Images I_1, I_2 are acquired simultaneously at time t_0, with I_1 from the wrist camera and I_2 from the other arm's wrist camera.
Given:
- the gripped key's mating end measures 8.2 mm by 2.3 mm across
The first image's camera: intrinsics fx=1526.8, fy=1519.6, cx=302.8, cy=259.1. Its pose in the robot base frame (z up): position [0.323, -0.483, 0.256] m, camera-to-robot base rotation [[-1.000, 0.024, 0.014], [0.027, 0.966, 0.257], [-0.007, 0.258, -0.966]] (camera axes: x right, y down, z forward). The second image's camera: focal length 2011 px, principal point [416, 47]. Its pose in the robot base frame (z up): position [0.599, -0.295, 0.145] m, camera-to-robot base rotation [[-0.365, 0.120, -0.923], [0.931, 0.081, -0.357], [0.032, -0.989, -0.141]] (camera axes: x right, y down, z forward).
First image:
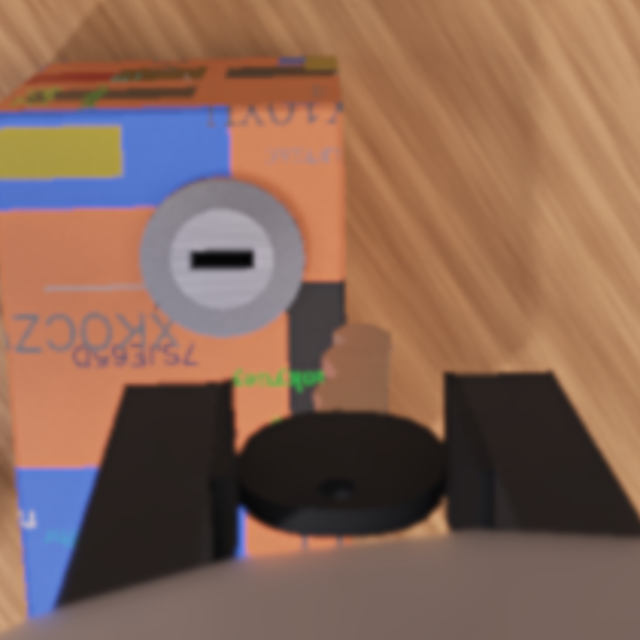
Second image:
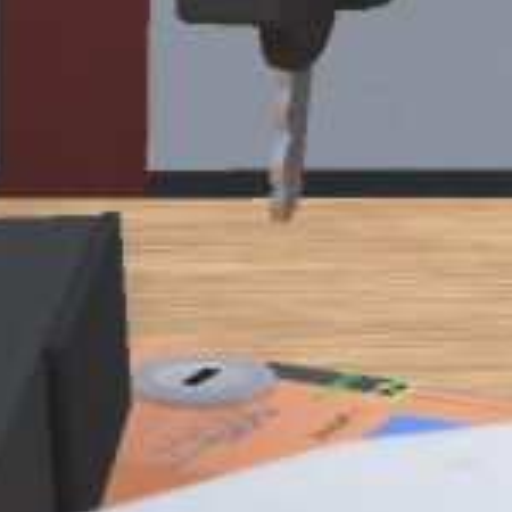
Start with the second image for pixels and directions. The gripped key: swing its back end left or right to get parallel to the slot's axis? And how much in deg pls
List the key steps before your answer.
Tip at [281, 220]
30 mm back along its center line: [298, 36]
If it were straight, that would be at [285, 30]
The difference has a component of 11.9 px right
At about 6.51 px/mm, that's 11.9 / 6.51 = 1.8 mm
Its back end leans asin(1.8 / 30) = 3° that way, so its tip points left
Answer: left, 3°

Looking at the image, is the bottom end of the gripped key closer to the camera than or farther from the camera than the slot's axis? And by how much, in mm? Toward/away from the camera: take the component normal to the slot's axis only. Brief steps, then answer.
The second image: tip at [281, 220], slot at [201, 376]
The first image: tip at [359, 331], slot at [221, 259]
Let g be the gap along the axis, d the offset away from the second image's camera, and s the offset to the right in the second image
s ≈ 11.8 mm
In the second image it looks 24.3 mm out along the axis: 0.95 g + 0.3 d - 0.01 s = 24.3
In the first image it looks 18.8 mm across the axis (right is positive): 0.76 d + 0.65 s = 18.8
Solving: g = 21.1 mm, d = 14.6 mm
Answer: farther, 14.6 mm

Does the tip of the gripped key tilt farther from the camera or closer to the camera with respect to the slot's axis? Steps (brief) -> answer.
If it were straight, the gripped key would be seen about 77° from end-on
It's seen about 70° from end-on
Its back end leans 77 - 70 = 7° closer to the camera, so its tip points farther from the camera
Answer: farther

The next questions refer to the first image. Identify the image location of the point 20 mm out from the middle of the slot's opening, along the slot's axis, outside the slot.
[212, 300]

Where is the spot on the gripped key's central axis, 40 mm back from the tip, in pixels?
[338, 491]

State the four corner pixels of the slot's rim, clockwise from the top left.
[189, 250], [253, 248], [254, 269], [190, 270]

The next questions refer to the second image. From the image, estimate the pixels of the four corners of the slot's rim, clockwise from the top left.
[178, 383], [205, 367], [223, 370], [195, 386]

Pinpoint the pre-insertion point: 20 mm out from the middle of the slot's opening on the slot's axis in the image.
[203, 247]

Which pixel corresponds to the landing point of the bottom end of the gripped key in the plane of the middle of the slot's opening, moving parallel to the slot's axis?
[278, 349]

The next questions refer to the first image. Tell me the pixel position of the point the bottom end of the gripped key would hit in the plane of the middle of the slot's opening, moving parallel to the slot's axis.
[355, 285]

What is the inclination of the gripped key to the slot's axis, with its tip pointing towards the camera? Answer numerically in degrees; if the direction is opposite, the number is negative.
7

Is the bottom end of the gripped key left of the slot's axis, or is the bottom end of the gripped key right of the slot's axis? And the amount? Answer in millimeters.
right, 18.6 mm

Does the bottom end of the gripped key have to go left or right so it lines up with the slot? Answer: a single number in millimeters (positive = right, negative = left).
-18.6
